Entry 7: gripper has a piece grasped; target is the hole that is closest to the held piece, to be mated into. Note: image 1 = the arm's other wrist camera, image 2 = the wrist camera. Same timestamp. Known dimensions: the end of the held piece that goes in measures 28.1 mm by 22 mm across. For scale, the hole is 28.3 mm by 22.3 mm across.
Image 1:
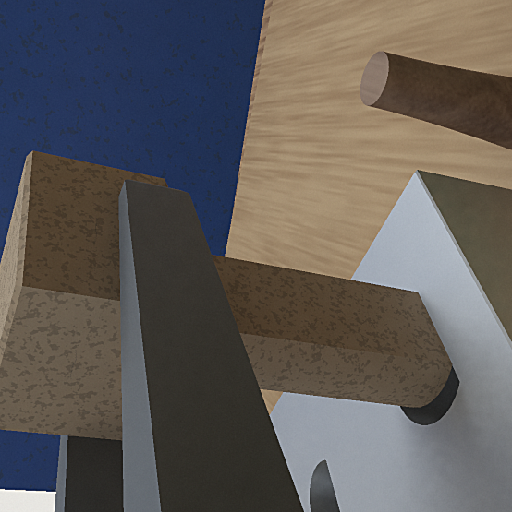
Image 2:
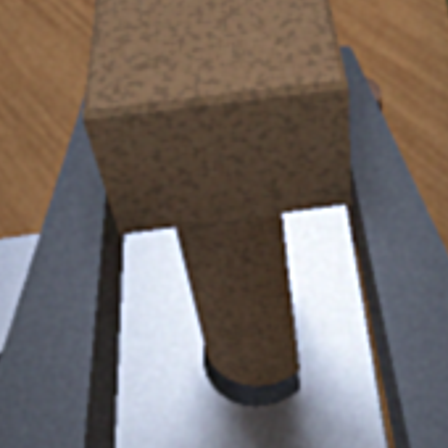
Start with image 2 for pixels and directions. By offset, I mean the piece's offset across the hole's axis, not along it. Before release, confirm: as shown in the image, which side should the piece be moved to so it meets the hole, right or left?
Left

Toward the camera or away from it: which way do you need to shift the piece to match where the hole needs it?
Toward

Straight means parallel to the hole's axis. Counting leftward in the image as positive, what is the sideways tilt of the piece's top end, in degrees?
-2°

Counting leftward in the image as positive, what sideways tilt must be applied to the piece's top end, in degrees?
2°
